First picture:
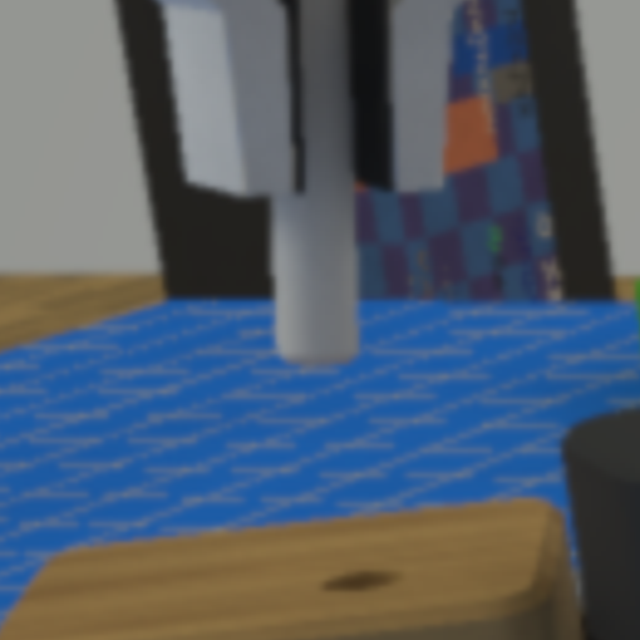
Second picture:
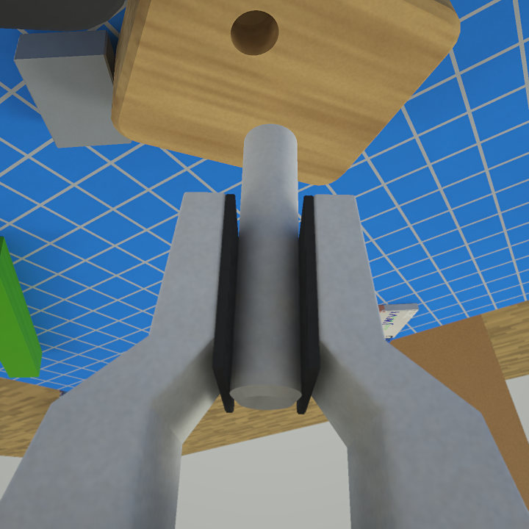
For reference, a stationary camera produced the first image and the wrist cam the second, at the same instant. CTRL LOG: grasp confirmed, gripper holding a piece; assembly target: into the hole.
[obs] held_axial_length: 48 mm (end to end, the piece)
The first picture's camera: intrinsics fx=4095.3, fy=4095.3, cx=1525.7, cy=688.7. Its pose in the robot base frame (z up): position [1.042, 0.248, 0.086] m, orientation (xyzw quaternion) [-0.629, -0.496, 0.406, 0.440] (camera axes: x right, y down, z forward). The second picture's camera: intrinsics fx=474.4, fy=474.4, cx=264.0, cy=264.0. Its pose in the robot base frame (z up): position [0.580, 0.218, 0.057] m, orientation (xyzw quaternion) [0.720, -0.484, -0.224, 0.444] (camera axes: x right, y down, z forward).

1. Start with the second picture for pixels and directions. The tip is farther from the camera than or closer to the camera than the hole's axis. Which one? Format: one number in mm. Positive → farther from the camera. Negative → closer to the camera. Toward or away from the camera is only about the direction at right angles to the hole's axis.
3

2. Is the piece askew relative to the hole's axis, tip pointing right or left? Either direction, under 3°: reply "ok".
Right

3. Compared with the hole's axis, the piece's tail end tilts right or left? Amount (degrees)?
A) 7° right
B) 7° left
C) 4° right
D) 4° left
B

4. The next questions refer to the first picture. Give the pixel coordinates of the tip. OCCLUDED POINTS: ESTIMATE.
(318, 362)

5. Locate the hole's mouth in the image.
(362, 580)

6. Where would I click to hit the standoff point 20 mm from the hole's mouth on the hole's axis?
(337, 424)

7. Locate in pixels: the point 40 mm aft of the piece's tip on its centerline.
(307, 34)

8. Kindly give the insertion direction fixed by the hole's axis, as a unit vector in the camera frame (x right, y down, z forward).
[0.07, 0.96, 0.28]

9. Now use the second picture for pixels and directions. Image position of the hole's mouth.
(254, 33)

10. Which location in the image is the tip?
(270, 139)

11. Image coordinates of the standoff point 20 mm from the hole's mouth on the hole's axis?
(265, 99)

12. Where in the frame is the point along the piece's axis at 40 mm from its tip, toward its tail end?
(266, 345)

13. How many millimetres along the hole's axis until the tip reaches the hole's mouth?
28 mm

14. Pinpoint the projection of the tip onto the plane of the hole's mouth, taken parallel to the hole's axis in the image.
(255, 46)

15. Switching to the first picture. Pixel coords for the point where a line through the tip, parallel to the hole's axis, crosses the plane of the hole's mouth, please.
(353, 577)

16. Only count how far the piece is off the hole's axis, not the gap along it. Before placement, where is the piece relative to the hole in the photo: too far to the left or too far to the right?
It's too far to the left.

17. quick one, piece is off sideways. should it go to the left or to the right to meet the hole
to the right
